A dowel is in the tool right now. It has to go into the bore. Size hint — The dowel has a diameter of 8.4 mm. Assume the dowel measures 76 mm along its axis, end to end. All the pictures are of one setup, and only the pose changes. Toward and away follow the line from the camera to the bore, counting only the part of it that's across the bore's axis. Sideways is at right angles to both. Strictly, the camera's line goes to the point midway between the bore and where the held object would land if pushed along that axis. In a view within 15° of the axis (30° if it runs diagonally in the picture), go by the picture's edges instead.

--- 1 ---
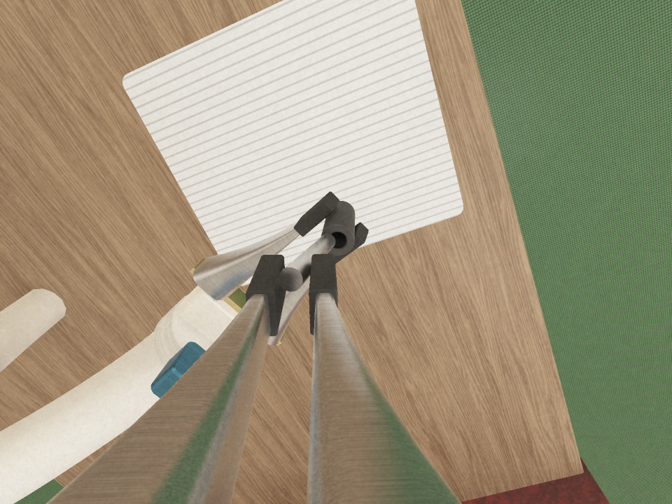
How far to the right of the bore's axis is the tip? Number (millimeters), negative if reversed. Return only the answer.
-5

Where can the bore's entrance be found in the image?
[337, 240]

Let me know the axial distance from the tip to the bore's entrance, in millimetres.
3

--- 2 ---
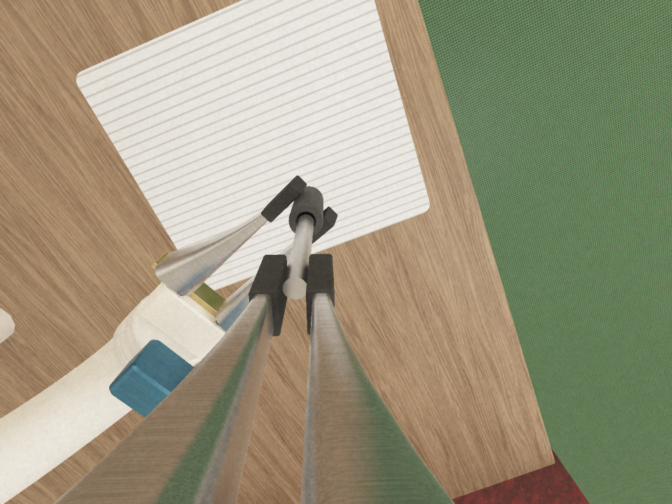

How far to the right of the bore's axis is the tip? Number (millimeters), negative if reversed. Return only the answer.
0

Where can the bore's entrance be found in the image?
[305, 221]

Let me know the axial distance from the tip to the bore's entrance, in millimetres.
1

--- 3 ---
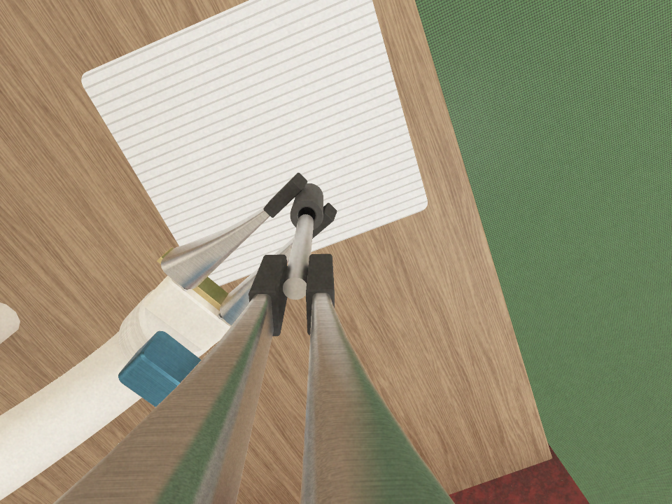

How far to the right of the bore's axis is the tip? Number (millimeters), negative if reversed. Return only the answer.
0

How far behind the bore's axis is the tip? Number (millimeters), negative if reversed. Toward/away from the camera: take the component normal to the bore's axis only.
0

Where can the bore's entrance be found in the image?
[306, 216]

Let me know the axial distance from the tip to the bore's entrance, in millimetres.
11

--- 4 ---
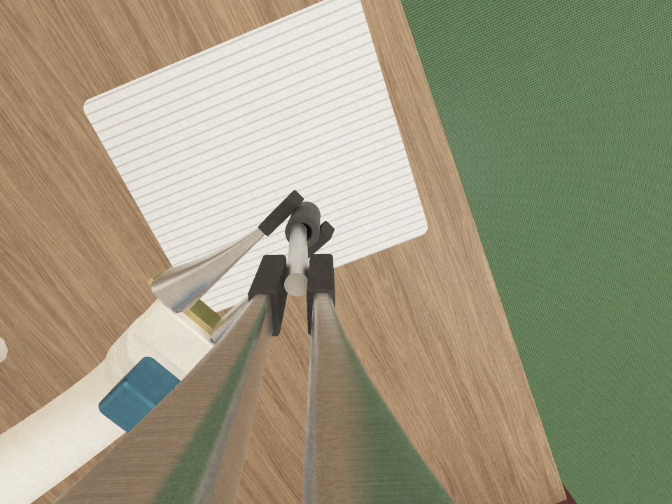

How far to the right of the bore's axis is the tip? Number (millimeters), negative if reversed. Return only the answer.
-2

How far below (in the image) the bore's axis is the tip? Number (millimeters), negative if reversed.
-1

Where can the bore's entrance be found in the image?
[302, 232]

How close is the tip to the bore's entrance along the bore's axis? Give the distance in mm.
Can't tell exactly when looking along the axis: probably 0 to 18 mm. A side view would help.

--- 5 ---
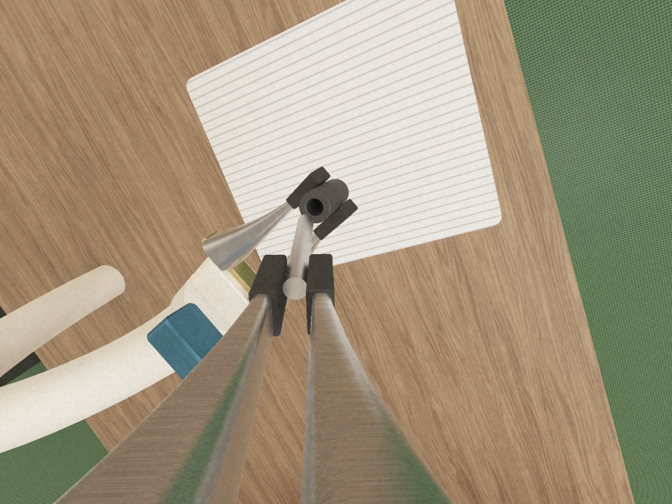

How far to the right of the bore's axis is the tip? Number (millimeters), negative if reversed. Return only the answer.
0

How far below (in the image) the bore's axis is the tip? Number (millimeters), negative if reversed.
4

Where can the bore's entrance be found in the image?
[314, 207]

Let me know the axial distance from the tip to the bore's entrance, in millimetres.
15

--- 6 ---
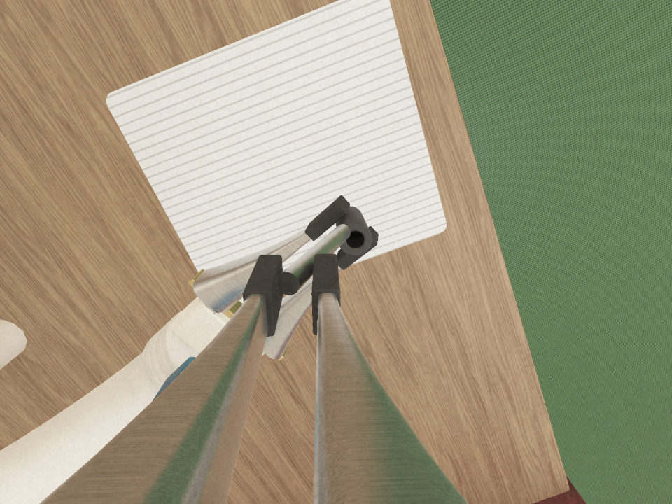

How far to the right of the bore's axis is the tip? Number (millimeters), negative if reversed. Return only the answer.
-5

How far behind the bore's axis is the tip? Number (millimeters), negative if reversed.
-7

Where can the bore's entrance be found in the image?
[355, 240]

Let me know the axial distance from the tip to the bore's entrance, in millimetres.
3

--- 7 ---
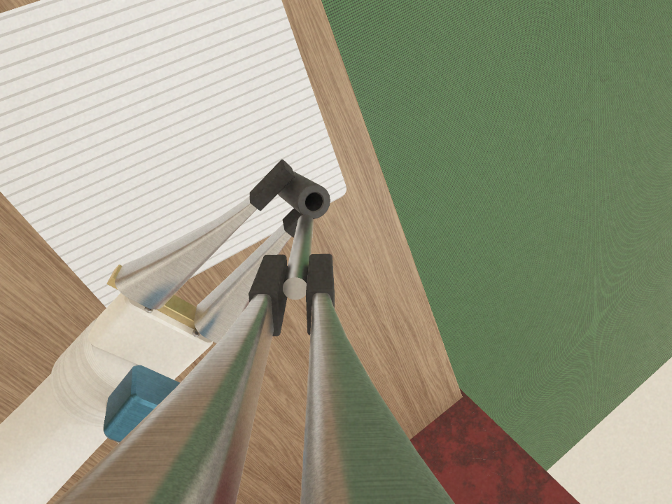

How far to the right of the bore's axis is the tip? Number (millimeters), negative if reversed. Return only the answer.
-6

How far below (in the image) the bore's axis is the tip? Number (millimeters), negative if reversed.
10

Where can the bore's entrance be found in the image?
[314, 202]

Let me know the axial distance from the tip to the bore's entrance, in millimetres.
2

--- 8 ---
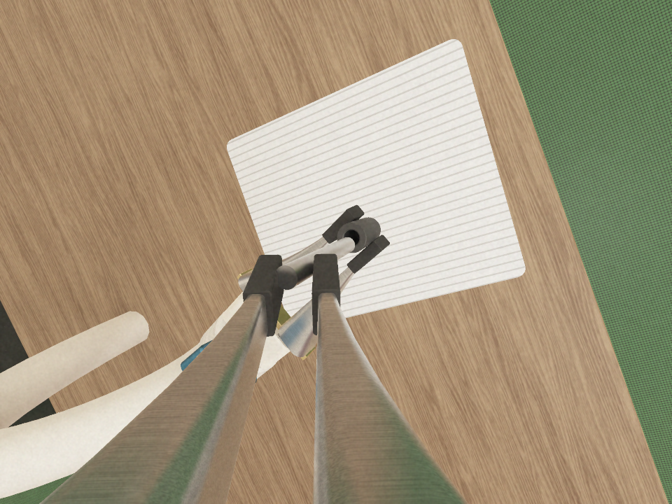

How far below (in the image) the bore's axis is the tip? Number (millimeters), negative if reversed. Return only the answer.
2

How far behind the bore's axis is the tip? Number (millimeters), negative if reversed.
-4

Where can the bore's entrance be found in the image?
[351, 238]

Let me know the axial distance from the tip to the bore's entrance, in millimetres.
25
